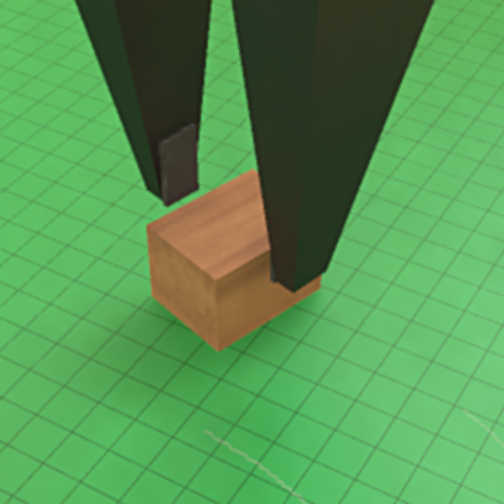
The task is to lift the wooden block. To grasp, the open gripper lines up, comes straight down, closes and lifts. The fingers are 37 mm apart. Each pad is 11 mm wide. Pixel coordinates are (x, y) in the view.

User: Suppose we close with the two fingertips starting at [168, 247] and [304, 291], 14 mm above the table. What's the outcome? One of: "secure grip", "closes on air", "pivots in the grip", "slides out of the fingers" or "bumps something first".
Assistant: bumps something first
